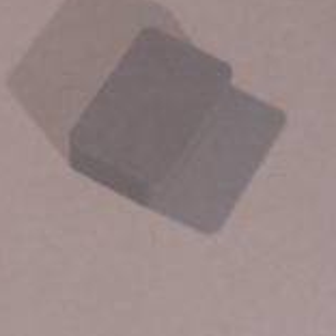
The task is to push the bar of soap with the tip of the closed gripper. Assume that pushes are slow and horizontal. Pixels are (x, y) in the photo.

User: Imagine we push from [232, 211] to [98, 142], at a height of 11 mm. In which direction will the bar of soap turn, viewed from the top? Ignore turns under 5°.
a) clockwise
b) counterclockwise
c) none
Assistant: a

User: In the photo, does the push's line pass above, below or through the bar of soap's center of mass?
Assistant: Below it

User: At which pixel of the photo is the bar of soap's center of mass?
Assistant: [150, 116]
